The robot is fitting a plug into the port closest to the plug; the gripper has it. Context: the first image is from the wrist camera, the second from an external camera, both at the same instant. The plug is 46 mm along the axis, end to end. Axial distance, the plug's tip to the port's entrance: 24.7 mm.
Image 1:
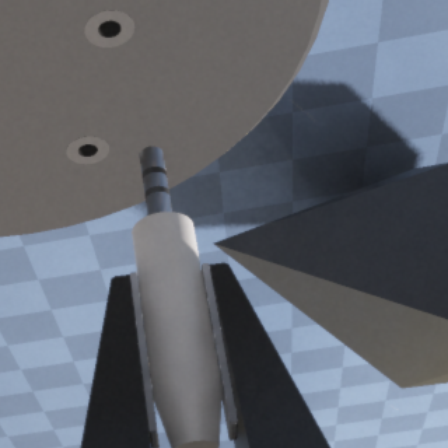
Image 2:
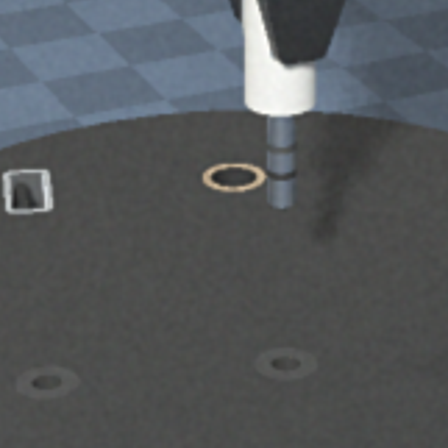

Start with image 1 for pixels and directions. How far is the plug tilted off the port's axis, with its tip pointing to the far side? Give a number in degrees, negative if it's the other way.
0
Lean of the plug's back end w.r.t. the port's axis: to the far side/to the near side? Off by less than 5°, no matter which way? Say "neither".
neither
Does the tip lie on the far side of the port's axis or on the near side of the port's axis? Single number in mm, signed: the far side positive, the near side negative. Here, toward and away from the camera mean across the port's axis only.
+2
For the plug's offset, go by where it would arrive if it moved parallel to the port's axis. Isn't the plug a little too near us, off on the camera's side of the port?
No
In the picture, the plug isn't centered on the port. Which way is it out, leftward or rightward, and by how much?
Rightward, 4 mm
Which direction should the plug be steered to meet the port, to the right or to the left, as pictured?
It should be steered to the left.
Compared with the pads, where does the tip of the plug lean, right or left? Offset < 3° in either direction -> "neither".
neither
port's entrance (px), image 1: (109, 29)
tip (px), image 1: (150, 151)
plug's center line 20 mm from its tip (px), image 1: (168, 266)
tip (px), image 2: (281, 205)
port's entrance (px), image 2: (286, 363)
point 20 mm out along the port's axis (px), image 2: (284, 225)
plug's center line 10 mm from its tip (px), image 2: (281, 131)
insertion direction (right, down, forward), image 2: [0.00, 0.89, 0.45]
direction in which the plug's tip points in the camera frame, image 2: [0.00, 0.89, 0.45]
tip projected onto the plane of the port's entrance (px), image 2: (283, 379)
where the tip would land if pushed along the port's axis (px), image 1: (132, 33)
